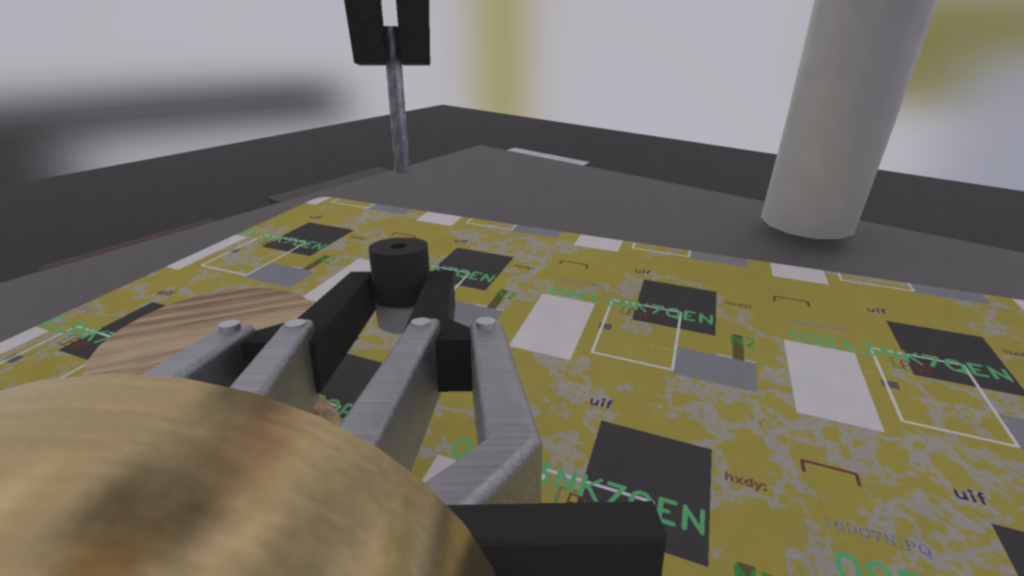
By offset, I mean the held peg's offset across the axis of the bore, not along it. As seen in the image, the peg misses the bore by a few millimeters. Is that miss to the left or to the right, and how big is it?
To the right, 3 mm

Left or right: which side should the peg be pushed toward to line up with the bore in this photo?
left

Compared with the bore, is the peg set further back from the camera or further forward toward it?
Further back

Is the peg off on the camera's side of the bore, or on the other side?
the other side

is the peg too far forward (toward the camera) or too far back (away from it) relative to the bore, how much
too far back, 3 mm

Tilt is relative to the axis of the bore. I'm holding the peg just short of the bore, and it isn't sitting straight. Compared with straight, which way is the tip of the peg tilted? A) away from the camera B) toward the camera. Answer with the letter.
A
